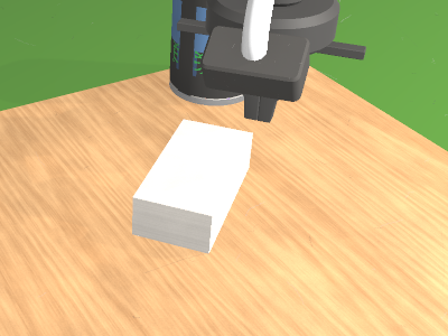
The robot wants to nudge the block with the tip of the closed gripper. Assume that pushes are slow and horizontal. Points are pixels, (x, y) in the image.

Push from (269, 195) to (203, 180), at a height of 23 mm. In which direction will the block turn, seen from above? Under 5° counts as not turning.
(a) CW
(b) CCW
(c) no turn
a
